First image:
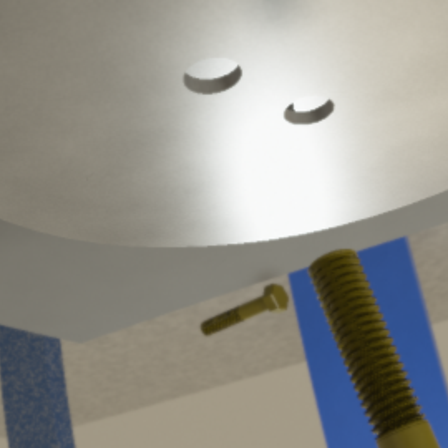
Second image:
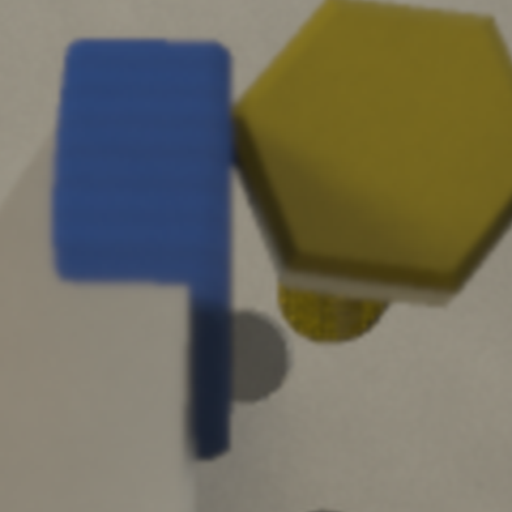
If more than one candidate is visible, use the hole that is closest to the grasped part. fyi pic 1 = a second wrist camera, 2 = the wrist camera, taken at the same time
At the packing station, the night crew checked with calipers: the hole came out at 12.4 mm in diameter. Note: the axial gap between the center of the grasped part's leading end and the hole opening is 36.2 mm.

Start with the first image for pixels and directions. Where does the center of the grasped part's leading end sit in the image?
(332, 261)
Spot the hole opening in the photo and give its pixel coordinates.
(308, 111)
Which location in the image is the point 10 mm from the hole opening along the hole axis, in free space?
(316, 147)
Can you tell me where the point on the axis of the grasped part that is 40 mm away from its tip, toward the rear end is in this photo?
(402, 431)
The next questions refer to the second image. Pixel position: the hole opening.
(245, 355)
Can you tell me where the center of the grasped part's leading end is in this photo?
(332, 291)
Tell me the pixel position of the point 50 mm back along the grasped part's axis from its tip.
(365, 210)
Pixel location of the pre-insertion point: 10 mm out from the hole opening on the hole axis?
(258, 348)
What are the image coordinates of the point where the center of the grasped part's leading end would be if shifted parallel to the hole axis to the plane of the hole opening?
(273, 329)
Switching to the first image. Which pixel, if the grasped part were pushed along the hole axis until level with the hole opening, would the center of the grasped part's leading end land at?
(302, 122)
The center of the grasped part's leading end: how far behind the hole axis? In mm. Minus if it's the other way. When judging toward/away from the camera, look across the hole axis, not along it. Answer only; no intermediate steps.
4.5
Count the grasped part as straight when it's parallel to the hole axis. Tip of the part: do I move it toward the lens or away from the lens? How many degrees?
Toward the lens, 3°
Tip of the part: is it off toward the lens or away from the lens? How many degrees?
Away from the lens, 3°
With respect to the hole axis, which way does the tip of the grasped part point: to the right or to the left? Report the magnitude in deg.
left, 8 degrees
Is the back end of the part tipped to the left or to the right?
right
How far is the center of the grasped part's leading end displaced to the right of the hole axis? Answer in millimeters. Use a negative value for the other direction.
-2.1
